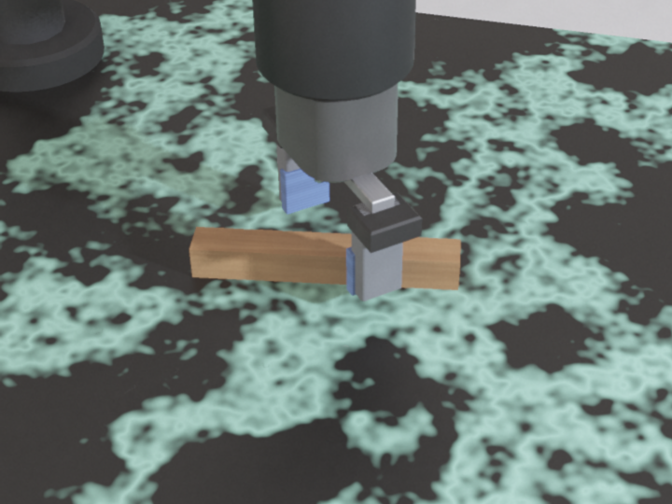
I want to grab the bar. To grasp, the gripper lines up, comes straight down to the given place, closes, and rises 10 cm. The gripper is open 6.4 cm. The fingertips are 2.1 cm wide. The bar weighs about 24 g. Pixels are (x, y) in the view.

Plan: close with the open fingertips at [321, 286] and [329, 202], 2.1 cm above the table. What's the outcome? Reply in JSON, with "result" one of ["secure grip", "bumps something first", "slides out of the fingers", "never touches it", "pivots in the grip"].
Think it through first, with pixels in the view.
Way in: clear.
Between the pads: nothing. They close 0.4 cm short of it.
Answer: {"result": "never touches it"}
